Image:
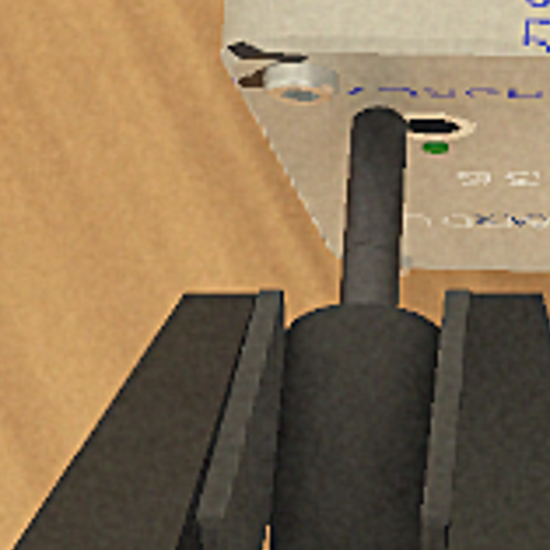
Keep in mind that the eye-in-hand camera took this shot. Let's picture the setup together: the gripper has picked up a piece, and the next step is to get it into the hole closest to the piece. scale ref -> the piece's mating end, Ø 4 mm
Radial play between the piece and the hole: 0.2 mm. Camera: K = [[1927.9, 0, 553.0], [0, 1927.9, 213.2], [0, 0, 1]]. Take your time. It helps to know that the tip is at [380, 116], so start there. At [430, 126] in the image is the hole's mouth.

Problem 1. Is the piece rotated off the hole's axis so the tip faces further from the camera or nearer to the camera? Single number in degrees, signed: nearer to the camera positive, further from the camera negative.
-17
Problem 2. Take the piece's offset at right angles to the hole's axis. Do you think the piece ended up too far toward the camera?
Yes
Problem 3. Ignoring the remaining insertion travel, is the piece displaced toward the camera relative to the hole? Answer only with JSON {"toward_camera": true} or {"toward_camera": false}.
{"toward_camera": true}
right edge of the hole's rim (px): [460, 127]
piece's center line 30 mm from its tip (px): [356, 509]
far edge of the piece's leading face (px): [379, 127]
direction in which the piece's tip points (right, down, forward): [0.00, -0.86, 0.52]
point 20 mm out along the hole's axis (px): [419, 396]
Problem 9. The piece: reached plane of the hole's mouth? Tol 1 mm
yes
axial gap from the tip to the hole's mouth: 1 mm
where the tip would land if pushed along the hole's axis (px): [380, 109]
